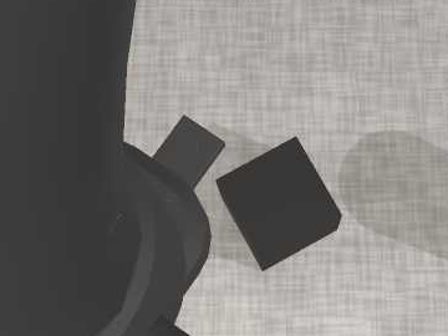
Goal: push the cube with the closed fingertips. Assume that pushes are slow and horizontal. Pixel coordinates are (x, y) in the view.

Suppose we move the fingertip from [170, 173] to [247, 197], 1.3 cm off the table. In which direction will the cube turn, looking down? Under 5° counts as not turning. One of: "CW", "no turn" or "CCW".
no turn
